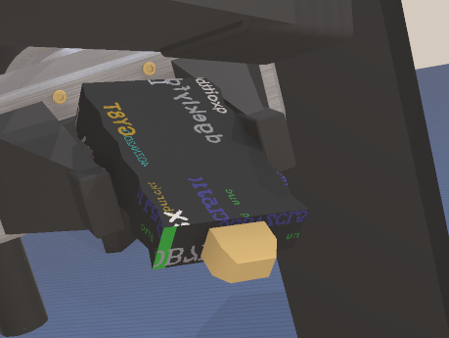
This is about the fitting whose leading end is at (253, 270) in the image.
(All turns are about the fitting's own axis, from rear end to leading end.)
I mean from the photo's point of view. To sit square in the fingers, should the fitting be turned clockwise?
no

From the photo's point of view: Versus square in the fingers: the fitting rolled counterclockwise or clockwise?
clockwise

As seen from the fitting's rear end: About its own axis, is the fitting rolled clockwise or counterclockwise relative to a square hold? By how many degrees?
18 deg counterclockwise

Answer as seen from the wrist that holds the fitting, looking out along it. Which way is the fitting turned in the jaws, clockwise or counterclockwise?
counterclockwise
